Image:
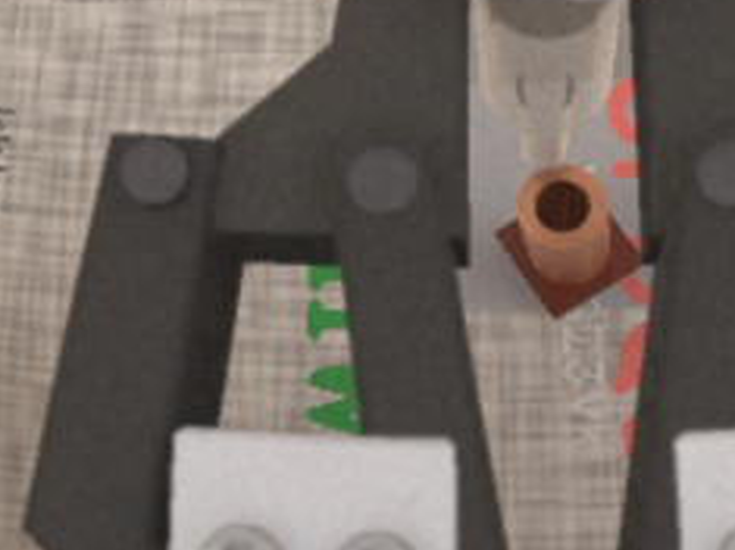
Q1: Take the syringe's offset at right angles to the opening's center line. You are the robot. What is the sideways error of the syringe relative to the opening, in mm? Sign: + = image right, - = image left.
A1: -1.9 mm
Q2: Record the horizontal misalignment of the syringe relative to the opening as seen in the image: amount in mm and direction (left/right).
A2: 1.9 mm left
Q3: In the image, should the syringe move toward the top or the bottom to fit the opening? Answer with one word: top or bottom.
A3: bottom
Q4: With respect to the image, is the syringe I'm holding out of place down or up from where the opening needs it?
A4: up
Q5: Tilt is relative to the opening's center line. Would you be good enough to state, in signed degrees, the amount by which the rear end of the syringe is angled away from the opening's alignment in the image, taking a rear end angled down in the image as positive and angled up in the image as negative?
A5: -2.8°
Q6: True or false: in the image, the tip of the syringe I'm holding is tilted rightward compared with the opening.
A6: False
